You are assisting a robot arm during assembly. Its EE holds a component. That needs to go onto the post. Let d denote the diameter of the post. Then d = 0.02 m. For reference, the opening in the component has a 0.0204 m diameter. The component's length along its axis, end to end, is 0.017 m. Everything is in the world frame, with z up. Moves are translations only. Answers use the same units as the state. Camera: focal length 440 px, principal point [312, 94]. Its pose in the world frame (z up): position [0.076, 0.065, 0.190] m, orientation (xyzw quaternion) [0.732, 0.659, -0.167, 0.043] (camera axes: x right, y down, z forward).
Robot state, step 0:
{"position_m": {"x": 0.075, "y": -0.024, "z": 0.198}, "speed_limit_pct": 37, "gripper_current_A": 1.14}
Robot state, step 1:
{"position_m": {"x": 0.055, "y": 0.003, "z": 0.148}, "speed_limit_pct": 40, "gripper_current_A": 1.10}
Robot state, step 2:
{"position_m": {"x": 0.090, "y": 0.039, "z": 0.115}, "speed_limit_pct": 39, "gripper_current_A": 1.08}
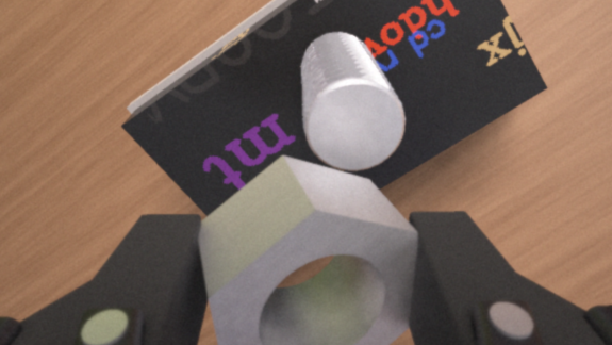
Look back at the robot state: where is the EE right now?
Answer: {"x": 0.090, "y": 0.039, "z": 0.115}
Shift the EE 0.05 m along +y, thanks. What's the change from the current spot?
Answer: {"x": 0.000, "y": 0.050, "z": 0.000}
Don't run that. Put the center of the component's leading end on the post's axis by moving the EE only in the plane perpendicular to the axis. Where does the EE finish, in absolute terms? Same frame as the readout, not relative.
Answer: {"x": 0.075, "y": 0.055, "z": 0.120}
